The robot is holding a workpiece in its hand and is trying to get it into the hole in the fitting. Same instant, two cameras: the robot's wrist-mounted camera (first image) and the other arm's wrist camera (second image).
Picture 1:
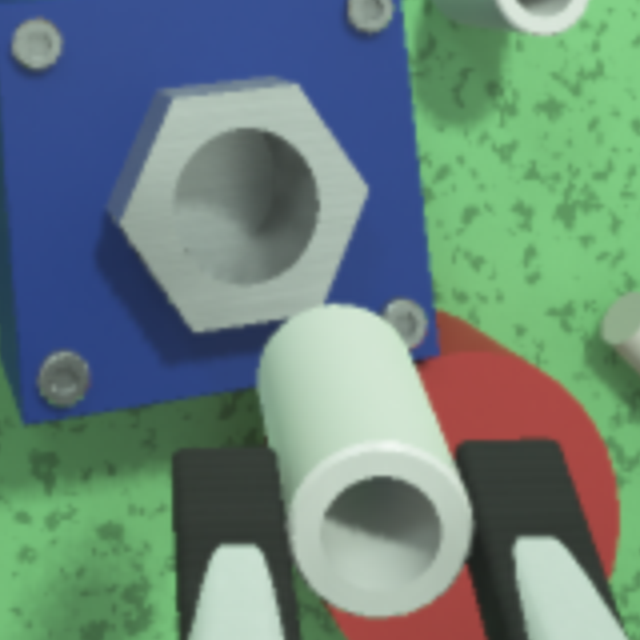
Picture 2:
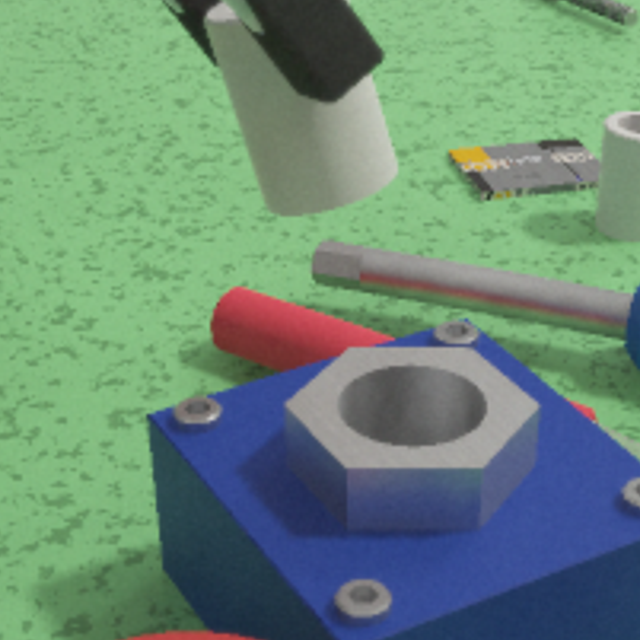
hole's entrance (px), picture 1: (246, 206)
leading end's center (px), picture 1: (335, 379)
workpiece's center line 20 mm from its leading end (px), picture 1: (372, 504)
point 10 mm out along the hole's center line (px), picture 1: (270, 223)
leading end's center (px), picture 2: (331, 186)
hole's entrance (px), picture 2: (412, 404)
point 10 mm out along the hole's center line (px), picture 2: (413, 337)
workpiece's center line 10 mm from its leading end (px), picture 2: (307, 107)
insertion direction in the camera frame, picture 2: [-0.02, 0.74, 0.67]
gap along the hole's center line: 33.0 mm
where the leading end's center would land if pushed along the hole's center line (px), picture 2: (334, 421)
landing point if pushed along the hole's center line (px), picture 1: (243, 293)
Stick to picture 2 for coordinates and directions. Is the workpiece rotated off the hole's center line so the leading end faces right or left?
right
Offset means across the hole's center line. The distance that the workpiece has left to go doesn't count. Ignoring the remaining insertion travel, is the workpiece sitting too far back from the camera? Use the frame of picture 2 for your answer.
No.
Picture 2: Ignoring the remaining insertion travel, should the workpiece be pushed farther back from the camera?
Yes.
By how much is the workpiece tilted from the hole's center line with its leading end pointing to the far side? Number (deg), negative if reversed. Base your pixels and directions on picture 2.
-5
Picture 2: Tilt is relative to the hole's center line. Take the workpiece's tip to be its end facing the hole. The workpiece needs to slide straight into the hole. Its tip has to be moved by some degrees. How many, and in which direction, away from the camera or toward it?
5 degrees, away from the camera.
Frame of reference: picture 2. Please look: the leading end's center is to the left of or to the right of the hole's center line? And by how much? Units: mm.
left, 9.9 mm
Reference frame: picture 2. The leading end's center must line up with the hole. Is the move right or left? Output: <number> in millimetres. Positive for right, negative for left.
9.9
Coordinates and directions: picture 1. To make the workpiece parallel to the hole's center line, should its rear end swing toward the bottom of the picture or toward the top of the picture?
up
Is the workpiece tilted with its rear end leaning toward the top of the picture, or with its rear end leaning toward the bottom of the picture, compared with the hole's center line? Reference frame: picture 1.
down
